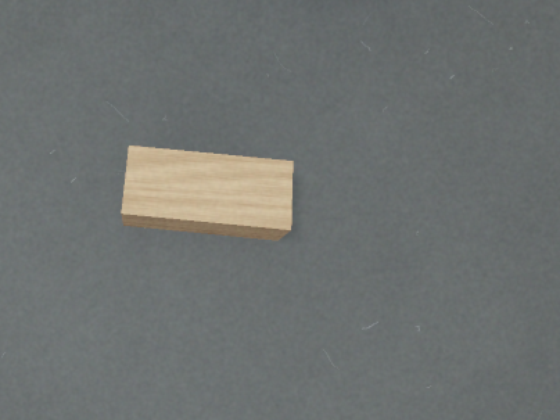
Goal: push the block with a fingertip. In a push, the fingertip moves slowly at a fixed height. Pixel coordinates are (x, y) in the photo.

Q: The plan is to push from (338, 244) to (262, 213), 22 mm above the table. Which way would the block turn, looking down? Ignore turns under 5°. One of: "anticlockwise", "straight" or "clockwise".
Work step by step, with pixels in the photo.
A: In the photo, it goes mostly left.
The center of mass is at (205, 194).
The push's line passes through the center of mass.
Pushing left, through the center of mass, slides it with almost no turn.
Answer: straight
